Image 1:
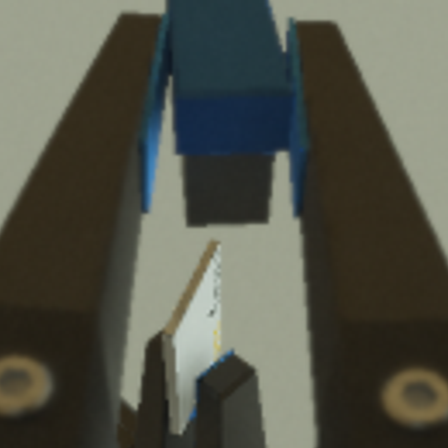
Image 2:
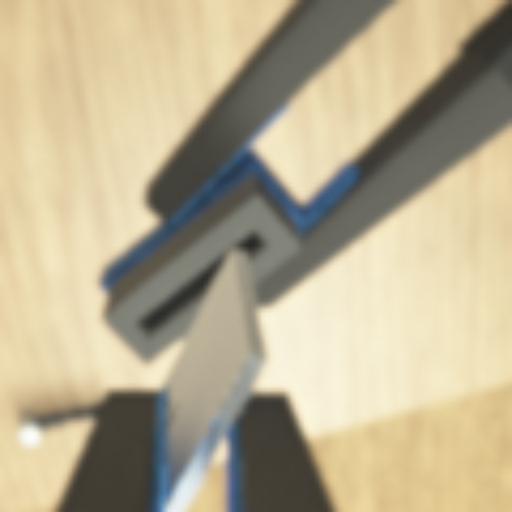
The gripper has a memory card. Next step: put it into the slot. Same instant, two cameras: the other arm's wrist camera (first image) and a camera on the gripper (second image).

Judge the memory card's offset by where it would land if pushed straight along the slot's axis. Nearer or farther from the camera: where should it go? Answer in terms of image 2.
farther
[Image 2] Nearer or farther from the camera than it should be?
nearer
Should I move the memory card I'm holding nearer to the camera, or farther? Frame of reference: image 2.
I should move it farther.
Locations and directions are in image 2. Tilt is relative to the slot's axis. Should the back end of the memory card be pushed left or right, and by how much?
Left, 2°
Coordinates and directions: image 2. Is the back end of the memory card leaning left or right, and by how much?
Right, 2°
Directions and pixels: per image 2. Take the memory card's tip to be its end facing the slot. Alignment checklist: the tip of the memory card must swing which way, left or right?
right
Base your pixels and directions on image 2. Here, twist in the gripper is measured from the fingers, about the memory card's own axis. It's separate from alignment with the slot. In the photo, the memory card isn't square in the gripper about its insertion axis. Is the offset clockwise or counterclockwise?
Clockwise
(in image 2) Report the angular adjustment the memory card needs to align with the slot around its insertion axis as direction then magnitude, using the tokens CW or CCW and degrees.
CW 24
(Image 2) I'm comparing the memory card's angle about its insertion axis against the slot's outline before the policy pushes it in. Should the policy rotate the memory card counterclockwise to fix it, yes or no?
No.
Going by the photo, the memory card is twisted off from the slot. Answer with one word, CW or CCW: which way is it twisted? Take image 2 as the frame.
CCW
